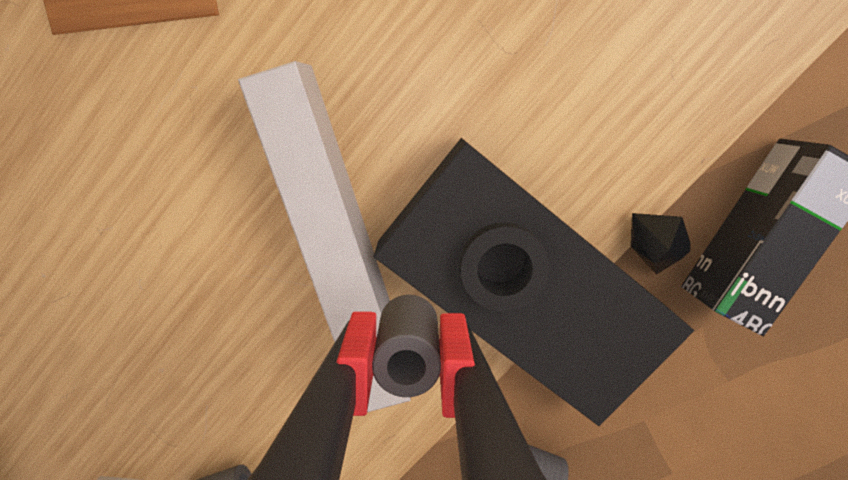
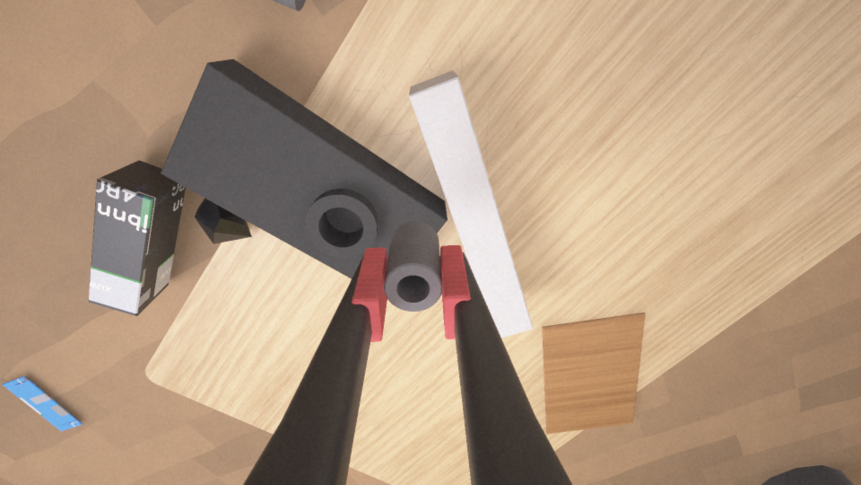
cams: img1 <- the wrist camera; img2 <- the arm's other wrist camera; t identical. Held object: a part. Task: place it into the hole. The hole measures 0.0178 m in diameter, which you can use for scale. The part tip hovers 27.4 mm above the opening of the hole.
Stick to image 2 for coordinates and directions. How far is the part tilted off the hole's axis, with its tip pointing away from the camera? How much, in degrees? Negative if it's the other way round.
0.0
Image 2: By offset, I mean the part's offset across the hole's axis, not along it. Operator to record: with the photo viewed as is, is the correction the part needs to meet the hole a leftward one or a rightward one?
Leftward
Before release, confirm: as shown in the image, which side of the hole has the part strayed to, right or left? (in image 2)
Right
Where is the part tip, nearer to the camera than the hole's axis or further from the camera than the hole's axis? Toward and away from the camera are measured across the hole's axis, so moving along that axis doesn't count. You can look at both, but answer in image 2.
nearer
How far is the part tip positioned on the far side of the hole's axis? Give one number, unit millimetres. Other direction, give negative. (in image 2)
-15
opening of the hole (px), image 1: (505,270)
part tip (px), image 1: (408,321)
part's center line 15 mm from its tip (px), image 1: (407,345)
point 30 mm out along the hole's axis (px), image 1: (521,304)
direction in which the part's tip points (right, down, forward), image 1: [-0.01, -0.26, 0.97]
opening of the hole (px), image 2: (341,228)
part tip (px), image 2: (414,243)
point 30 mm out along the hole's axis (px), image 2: (324,267)
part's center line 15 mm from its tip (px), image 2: (414,267)
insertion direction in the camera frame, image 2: [-0.02, -0.46, 0.89]
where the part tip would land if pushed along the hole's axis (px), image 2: (416,209)
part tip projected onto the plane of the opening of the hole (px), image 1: (410,287)
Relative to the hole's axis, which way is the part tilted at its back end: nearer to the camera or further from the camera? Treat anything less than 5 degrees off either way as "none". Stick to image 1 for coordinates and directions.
none
